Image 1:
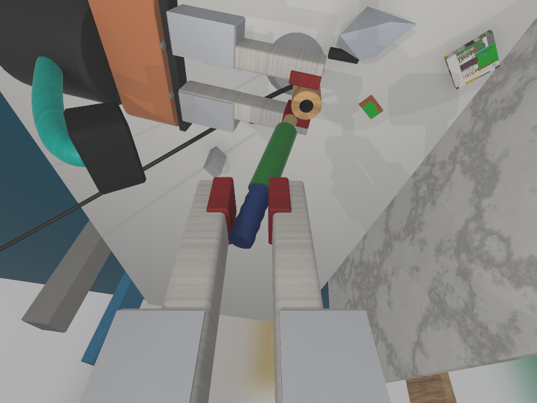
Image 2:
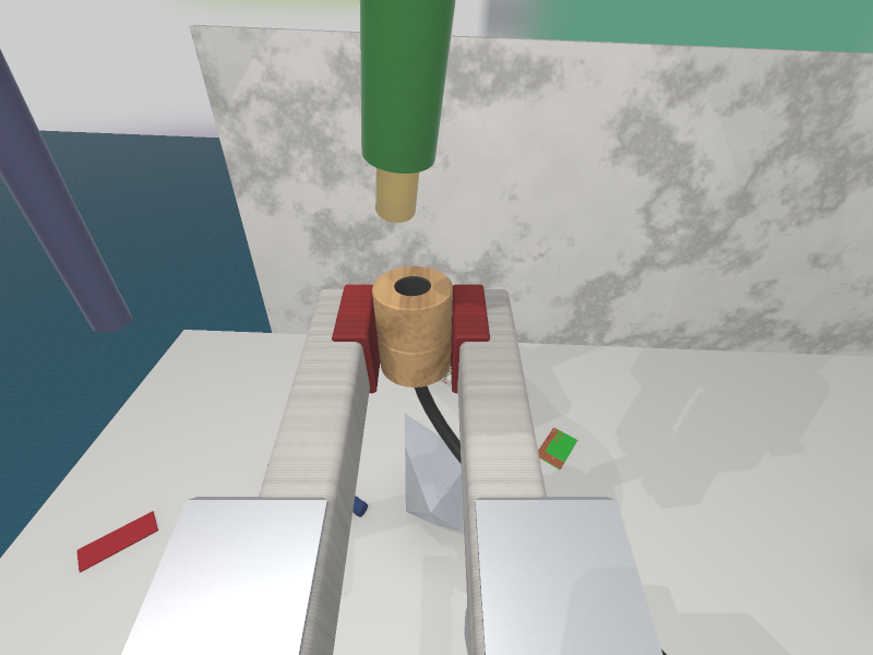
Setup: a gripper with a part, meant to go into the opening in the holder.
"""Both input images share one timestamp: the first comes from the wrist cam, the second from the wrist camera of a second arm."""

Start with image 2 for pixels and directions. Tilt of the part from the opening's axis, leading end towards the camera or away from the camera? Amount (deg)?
Away, 11 deg
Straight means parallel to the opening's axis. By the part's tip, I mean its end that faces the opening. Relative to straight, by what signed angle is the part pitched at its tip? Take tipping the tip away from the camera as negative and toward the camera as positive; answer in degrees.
-11°
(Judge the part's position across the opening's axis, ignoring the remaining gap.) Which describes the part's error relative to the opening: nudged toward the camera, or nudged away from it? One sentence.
It's nudged toward the camera.
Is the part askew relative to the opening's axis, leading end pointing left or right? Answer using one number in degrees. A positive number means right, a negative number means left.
-6
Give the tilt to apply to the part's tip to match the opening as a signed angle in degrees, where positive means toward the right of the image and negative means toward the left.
+6°
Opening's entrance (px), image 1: [306, 106]
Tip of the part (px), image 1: [290, 119]
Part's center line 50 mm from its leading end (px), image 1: [265, 180]
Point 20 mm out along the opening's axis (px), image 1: [306, 122]
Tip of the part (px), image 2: [395, 211]
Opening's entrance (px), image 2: [412, 285]
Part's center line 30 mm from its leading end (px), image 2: [406, 32]
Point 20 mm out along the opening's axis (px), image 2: [409, 209]
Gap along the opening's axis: 24 mm
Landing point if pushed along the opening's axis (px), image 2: [401, 308]
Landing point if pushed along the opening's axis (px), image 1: [292, 100]
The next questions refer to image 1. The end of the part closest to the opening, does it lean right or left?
It leans right.
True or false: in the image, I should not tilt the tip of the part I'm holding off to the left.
False
